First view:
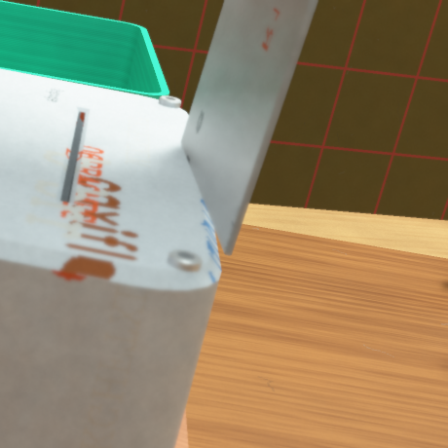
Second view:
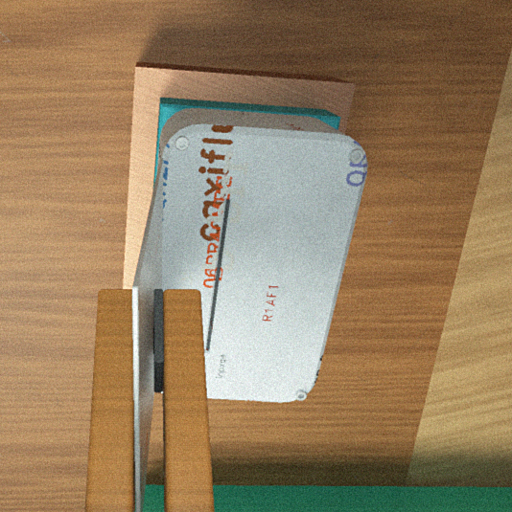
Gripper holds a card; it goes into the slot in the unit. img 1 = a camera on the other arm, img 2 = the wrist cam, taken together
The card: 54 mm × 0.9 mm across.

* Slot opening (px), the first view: (75,148)
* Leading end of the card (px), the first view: (201,191)
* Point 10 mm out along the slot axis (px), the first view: (87,86)
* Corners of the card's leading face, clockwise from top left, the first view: (180,145), (186,146), (229,252), (222,251)
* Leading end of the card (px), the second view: (161,243)
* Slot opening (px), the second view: (217,280)
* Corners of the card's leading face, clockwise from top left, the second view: (160,162), (163,162), (161,314), (159,314)
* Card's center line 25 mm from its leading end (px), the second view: (156,277)
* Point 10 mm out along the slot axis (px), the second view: (221,294)
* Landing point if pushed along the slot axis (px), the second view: (160,242)
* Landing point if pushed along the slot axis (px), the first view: (201,194)
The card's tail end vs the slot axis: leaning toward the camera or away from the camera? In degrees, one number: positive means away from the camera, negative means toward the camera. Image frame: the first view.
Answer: 1
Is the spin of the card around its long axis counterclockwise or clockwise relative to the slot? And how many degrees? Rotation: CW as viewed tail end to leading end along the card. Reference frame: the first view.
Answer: 4° counterclockwise
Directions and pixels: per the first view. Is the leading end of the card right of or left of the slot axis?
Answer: Right
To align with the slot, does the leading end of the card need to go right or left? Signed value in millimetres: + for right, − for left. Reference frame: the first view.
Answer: -20.1
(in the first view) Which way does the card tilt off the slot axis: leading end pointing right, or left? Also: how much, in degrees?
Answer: 4° left
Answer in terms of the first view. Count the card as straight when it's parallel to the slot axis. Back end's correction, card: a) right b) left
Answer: b
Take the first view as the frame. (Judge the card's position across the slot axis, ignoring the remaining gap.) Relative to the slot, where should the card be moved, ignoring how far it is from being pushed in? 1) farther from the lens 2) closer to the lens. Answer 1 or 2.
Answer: 1
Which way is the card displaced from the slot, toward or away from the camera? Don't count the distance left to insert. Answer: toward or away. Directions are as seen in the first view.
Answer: toward
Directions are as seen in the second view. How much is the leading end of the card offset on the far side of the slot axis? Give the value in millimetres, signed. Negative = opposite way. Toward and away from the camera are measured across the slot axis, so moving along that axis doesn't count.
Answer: -16.4
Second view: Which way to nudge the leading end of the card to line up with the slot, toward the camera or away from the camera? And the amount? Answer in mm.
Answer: 16.4 mm away
